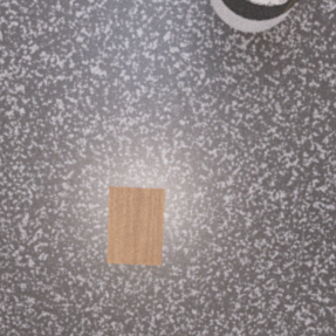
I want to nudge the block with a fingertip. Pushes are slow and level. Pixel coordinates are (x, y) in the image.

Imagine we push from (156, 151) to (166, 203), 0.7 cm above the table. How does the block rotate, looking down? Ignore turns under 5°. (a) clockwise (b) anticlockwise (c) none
a
